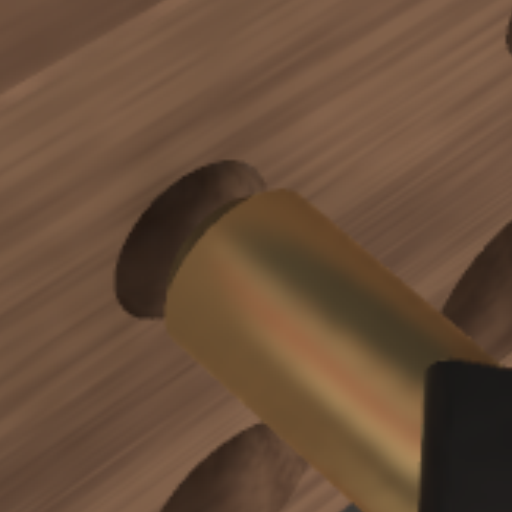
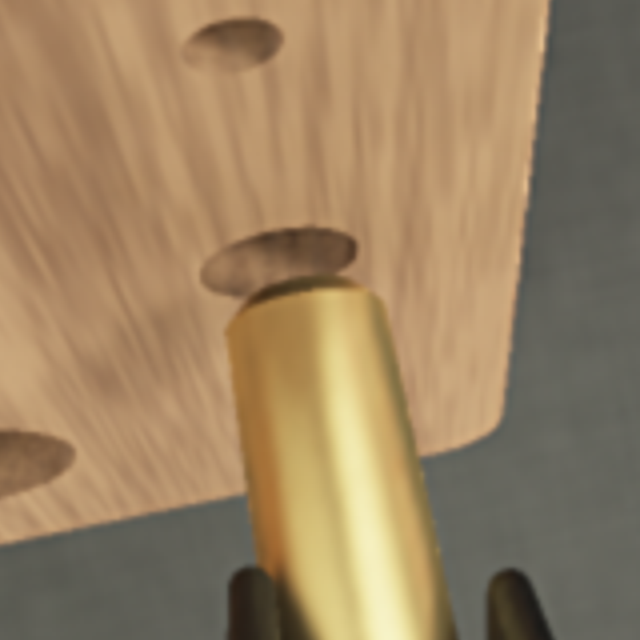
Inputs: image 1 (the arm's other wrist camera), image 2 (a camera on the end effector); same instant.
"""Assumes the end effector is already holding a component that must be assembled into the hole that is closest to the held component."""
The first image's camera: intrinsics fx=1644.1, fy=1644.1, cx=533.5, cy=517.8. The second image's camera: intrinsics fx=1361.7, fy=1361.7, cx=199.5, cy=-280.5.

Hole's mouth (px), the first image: (192, 241)
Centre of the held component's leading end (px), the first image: (221, 253)
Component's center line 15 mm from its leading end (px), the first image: (362, 377)
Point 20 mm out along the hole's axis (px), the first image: (372, 405)
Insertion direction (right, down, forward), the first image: [-0.71, -0.64, 0.30]
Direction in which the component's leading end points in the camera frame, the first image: [-0.73, -0.63, 0.27]
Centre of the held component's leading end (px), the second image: (301, 297)
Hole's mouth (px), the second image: (278, 263)
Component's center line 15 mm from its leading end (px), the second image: (335, 486)
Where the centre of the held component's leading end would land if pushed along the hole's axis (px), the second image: (294, 261)
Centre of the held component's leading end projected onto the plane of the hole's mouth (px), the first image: (193, 228)
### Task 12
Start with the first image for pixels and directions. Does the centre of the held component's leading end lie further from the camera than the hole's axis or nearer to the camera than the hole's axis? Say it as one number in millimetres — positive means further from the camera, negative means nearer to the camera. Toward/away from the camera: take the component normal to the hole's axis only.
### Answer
-1.2
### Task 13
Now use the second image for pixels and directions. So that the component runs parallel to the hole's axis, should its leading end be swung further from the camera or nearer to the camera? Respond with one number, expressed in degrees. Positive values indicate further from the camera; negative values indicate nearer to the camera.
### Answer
2
